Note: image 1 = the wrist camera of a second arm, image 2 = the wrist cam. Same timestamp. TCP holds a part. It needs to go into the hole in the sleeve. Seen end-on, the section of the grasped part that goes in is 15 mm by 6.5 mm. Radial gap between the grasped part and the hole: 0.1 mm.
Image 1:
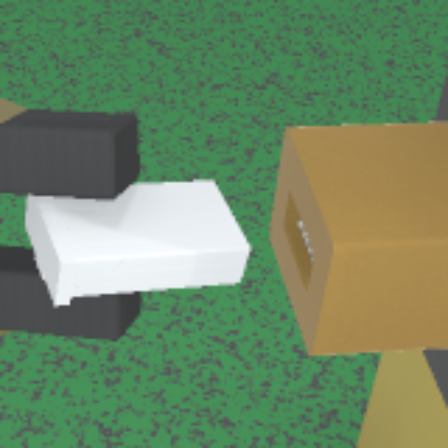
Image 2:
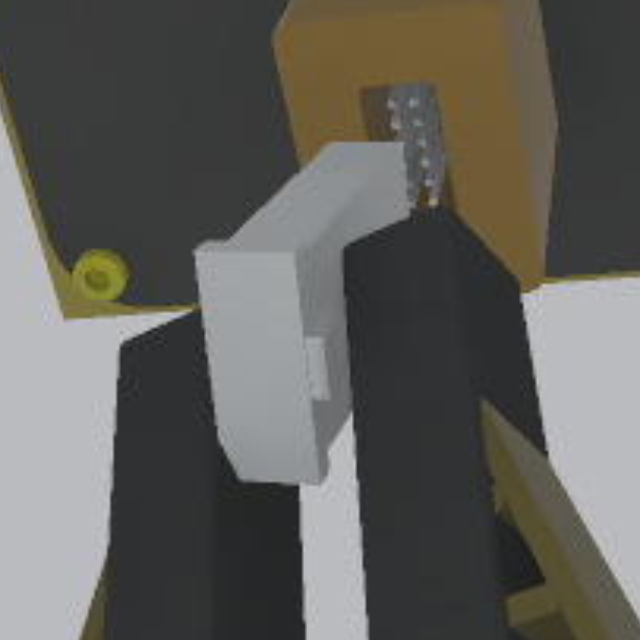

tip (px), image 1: (227,231)
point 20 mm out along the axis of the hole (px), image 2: (376,287)
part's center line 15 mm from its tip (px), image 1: (124,237)
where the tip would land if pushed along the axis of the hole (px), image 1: (299,227)
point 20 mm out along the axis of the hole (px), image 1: (157,247)
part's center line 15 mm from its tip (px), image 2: (314,301)
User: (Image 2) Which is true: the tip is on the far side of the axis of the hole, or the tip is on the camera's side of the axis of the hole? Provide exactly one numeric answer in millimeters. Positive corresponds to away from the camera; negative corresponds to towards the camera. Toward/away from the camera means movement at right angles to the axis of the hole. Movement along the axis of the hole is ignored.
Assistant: 1
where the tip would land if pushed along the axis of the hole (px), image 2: (391,169)
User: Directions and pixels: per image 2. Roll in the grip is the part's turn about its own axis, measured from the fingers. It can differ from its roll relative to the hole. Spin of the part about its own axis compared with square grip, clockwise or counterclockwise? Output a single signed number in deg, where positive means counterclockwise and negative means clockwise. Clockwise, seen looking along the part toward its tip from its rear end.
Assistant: -22.9
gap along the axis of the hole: 10 mm
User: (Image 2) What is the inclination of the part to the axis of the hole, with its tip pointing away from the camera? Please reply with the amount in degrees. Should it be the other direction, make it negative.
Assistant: 7.0
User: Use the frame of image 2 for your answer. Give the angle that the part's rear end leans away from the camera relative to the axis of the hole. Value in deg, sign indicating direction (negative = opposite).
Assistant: -7.0
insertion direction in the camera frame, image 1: [0.99, -0.07, 0.13]
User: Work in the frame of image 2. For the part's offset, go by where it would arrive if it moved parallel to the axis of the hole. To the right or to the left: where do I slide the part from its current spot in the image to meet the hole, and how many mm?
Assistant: To the right, 1 mm
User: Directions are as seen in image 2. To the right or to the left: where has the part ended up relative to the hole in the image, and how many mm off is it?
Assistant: To the left, 1 mm
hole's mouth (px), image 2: (410,162)
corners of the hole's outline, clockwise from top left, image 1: (289,188), (314,255), (306,294), (283,227)
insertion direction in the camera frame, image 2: [0.15, -0.40, 0.90]
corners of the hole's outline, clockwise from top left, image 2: (356,88), (433,80), (461,234), (388,240)
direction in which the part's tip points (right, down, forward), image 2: [0.29, -0.24, 0.93]
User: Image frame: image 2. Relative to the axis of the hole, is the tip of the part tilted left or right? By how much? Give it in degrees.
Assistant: 10.3° right
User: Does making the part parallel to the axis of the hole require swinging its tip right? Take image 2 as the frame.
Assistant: no
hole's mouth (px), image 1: (298,240)
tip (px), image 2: (373,228)
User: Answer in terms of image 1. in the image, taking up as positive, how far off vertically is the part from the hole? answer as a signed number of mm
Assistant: +2 mm
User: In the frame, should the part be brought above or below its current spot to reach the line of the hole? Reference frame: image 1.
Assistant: Below
